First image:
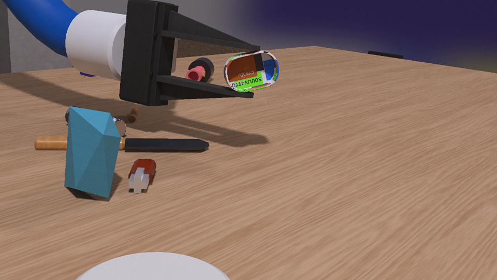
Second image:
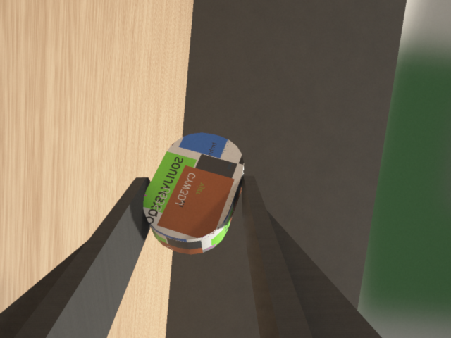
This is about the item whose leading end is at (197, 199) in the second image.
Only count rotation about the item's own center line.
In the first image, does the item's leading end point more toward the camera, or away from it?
Toward

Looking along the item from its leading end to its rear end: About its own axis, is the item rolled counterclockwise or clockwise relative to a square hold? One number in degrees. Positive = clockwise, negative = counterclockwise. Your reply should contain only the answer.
-20

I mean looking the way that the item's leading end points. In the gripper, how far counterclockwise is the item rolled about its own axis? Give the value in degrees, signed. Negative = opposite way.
-20

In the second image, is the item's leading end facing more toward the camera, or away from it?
Away
